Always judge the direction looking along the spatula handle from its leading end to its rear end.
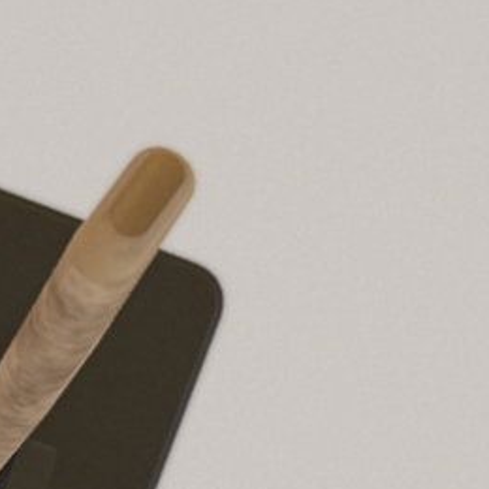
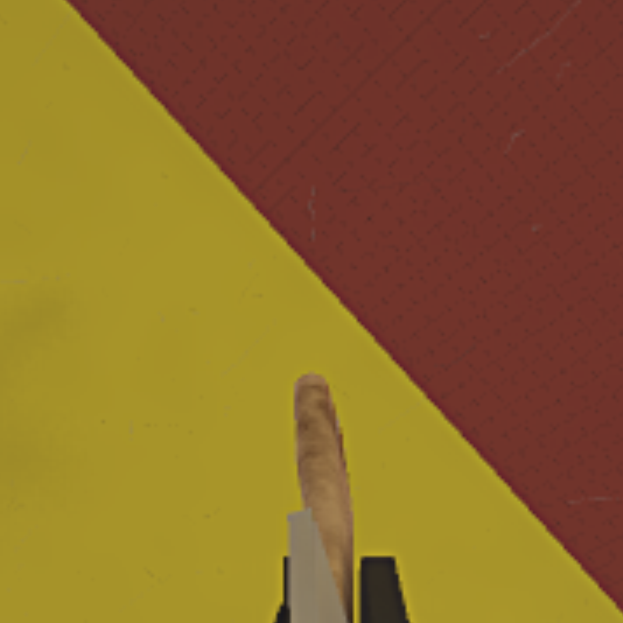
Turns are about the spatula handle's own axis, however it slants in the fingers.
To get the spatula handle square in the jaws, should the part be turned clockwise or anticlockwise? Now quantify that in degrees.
Anticlockwise, 16.6°
